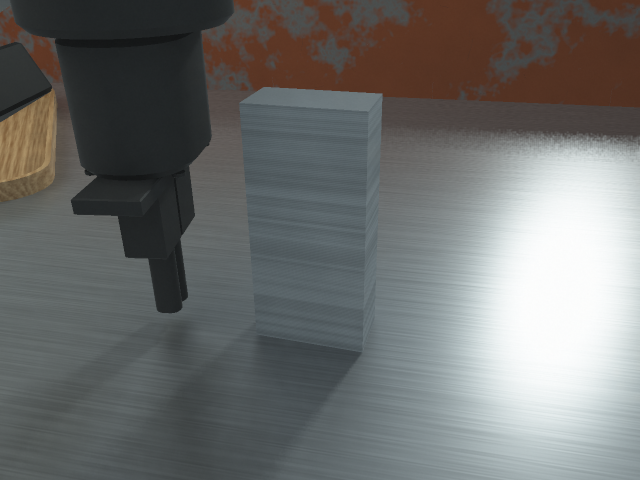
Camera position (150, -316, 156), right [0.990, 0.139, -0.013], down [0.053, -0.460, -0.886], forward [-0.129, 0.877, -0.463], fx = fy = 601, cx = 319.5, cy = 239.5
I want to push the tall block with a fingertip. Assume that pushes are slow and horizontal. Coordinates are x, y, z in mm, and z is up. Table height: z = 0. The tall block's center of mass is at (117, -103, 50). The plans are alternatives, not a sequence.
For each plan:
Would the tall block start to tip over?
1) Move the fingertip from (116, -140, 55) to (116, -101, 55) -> Yes.
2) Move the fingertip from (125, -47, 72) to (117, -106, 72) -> Yes.
